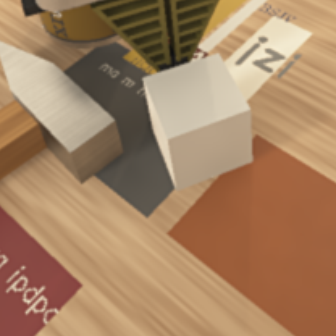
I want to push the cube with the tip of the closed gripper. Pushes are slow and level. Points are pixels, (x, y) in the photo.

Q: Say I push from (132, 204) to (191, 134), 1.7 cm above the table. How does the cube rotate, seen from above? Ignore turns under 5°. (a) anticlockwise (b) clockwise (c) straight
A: a
